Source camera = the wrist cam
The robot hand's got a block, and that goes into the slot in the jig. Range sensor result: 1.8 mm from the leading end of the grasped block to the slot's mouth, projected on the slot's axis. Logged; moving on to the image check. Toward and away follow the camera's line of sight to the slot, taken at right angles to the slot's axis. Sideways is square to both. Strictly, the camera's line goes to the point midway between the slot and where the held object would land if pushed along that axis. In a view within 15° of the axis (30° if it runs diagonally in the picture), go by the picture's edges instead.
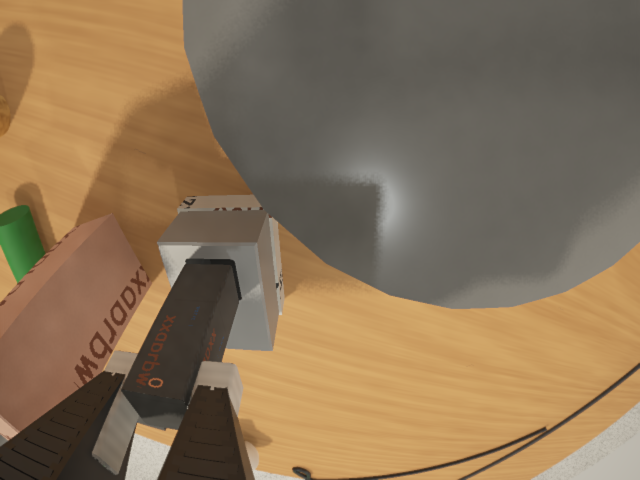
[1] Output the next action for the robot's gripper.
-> It's lined up and straight, so guide it straight in.
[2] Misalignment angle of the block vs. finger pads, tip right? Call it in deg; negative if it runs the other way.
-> 0
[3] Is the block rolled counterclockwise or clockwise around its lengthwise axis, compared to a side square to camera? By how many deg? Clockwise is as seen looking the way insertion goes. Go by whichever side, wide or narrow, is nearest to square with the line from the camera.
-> Counterclockwise, 29 deg
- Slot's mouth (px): (213, 280)
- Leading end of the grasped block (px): (211, 284)
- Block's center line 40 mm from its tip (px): (167, 399)
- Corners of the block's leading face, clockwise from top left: (183, 263), (231, 264), (239, 304), (194, 301)
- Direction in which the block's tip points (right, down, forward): [0.03, -0.53, 0.85]
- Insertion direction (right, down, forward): [0.03, -0.52, 0.85]
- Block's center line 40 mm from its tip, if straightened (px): (166, 399)
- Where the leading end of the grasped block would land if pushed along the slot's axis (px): (213, 280)
